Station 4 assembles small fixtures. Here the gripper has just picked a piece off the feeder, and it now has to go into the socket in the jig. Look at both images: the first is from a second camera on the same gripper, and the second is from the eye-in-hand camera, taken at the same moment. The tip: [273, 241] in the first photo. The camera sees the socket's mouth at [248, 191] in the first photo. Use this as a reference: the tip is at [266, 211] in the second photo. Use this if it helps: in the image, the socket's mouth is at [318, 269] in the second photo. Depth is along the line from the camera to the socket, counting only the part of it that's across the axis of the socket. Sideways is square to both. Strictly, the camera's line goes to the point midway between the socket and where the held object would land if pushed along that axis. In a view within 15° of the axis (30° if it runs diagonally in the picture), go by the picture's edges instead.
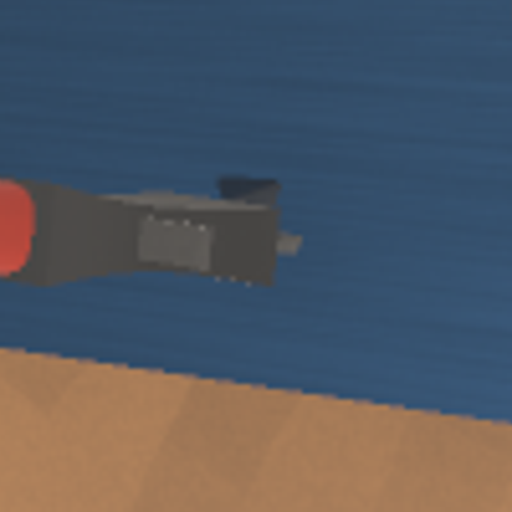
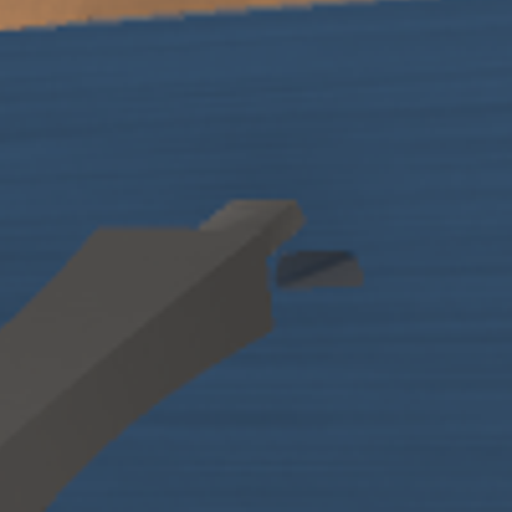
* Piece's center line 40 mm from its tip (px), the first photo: [62, 228]
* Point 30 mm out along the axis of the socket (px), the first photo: [92, 247]
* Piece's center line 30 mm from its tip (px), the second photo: [57, 382]
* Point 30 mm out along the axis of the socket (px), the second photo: [113, 352]
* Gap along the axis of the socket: 1 mm
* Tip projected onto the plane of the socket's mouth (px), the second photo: [272, 209]
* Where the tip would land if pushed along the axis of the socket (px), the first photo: [277, 239]
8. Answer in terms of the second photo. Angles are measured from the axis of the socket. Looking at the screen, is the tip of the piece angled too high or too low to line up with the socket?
Too high
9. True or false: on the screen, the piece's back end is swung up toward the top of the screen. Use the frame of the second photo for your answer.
False
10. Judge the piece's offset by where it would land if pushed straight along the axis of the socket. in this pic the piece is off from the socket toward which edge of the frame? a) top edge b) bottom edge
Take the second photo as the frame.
a
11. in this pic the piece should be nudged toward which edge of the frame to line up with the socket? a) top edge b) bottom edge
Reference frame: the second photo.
b
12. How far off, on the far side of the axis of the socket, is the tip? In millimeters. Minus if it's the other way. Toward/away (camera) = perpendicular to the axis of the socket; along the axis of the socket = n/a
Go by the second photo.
1
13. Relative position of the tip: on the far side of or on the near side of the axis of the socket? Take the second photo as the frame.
Far side
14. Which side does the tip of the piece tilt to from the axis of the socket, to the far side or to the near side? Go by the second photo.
Near side
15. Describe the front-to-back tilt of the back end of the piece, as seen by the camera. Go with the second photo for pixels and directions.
Leaning away from the camera
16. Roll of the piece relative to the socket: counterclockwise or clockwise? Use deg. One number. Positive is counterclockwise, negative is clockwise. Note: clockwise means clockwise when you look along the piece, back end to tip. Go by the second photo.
-2
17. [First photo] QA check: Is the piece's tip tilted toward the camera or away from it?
The tip is tilted 4° away from the camera.
